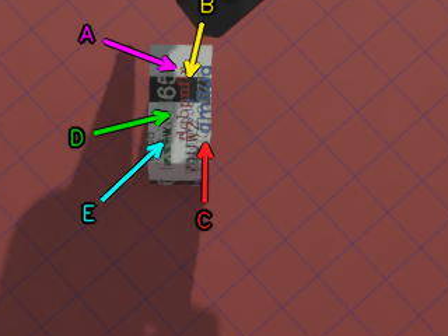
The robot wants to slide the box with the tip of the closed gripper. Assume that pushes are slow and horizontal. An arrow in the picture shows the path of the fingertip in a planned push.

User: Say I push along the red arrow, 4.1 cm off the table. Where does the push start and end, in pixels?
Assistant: From (204, 201) to (205, 145)

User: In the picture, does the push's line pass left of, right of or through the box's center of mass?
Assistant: Right of it

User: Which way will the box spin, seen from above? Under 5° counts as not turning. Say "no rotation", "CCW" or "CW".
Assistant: CCW
